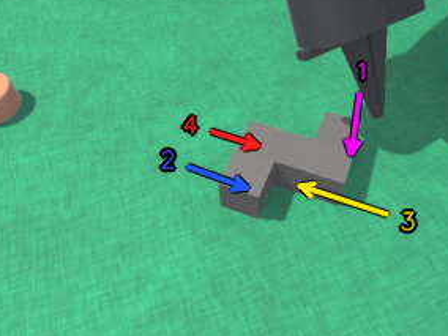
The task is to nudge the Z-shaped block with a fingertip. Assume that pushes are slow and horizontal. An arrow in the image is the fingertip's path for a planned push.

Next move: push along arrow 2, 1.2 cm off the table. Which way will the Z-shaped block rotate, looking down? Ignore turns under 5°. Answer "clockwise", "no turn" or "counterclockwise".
counterclockwise
